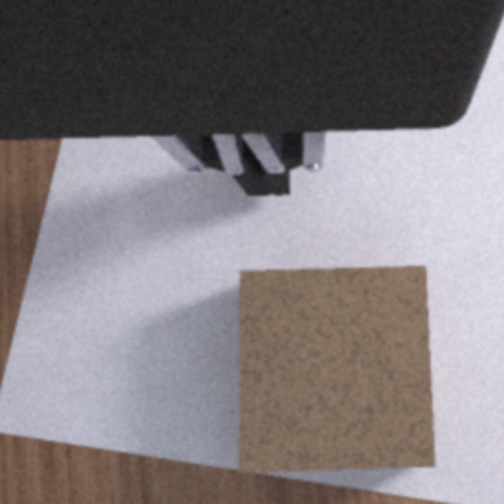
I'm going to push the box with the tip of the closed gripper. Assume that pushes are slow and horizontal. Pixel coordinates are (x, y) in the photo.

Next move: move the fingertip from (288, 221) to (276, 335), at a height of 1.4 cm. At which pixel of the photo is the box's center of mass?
(336, 367)

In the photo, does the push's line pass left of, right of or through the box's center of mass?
Left of it

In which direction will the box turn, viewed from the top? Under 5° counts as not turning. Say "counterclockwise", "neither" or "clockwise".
counterclockwise
